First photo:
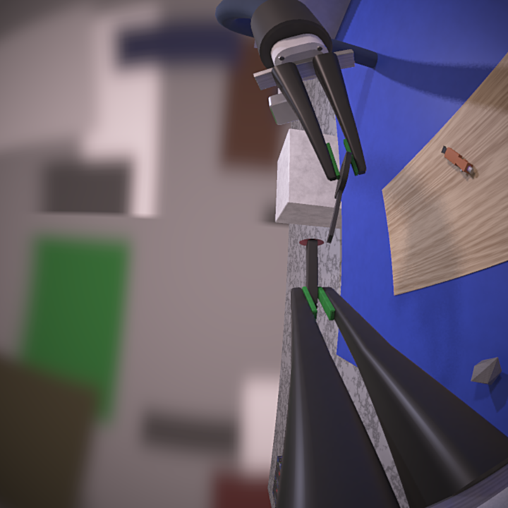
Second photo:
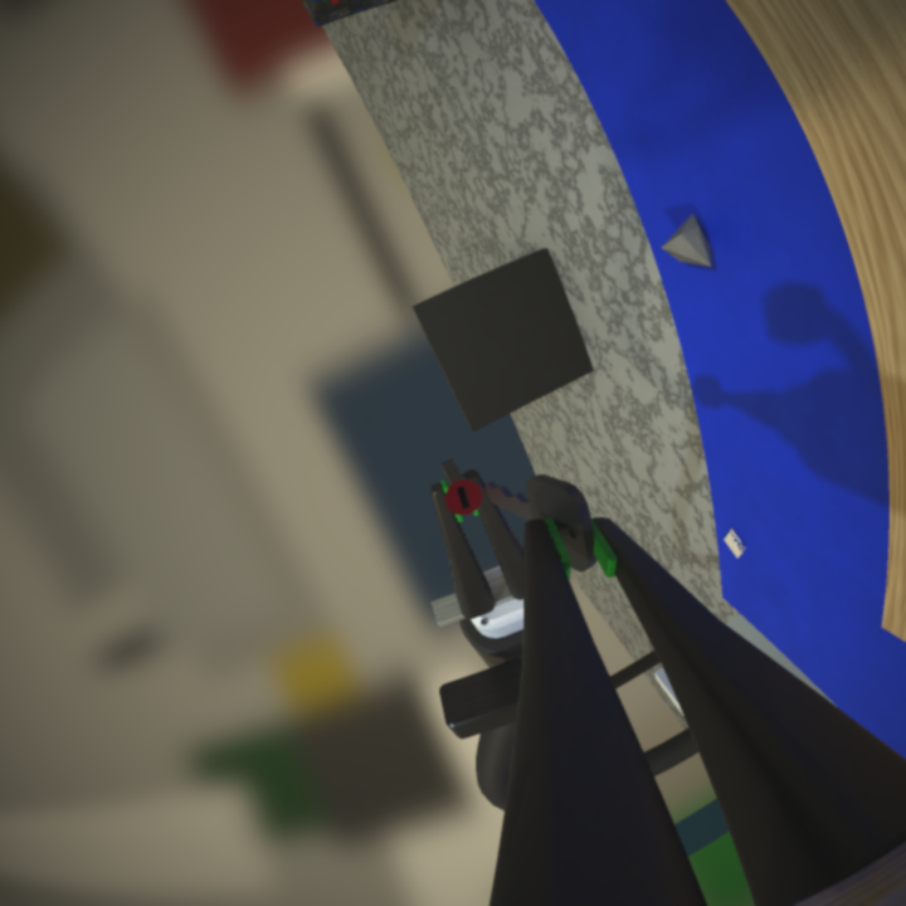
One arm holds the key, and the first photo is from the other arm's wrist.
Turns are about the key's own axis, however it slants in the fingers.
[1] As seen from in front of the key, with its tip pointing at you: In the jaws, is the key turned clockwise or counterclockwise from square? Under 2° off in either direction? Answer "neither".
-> Clockwise

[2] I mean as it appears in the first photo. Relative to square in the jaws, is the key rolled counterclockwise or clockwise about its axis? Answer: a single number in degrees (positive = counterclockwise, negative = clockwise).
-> -15.9
